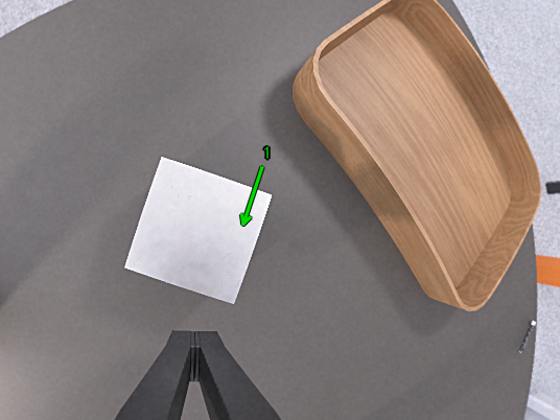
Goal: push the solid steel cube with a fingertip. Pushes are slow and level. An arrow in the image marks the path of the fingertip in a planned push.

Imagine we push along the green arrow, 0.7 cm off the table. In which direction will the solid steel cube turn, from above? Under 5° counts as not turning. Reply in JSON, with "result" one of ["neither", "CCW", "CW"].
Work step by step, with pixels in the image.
The push goes from [262, 167] to [243, 224].
In the image, it goes mostly down.
The center of mass is at [197, 229].
The push's line passes right of the center of mass.
Pushing down, right of the center of mass, turns it clockwise.
Answer: {"result": "CW"}
